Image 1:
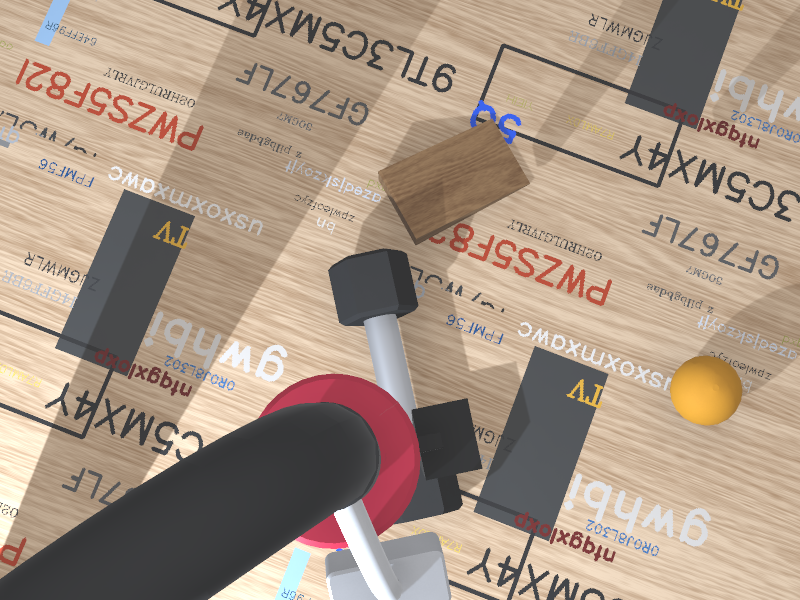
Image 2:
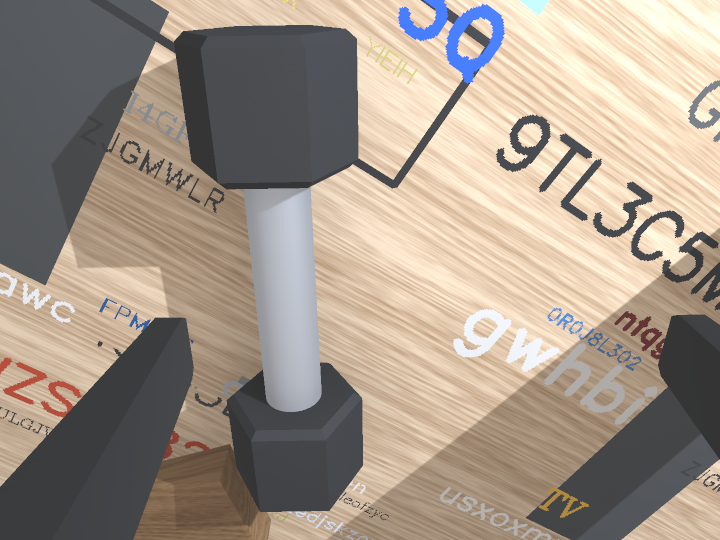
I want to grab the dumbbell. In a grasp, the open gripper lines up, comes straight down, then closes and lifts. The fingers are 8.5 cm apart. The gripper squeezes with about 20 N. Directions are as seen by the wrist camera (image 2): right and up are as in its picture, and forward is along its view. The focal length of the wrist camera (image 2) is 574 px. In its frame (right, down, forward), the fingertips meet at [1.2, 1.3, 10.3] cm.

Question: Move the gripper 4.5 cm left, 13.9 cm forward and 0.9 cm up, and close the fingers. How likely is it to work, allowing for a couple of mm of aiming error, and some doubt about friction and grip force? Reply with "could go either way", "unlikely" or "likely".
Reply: likely
